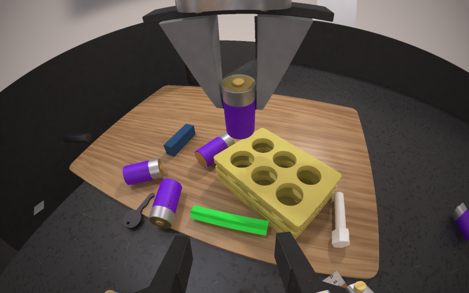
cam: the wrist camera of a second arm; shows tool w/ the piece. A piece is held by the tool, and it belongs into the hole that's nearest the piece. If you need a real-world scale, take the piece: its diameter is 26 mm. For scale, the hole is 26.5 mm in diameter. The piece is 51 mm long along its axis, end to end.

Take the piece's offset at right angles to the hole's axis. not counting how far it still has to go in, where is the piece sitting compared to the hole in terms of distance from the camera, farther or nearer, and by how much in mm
nearer, 6.3 mm

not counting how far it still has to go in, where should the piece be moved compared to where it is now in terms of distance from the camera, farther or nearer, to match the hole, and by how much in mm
farther, 6.3 mm

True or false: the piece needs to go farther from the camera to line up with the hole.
True

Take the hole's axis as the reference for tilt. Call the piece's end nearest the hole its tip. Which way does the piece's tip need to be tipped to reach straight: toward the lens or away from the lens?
Toward the lens, by 11°.
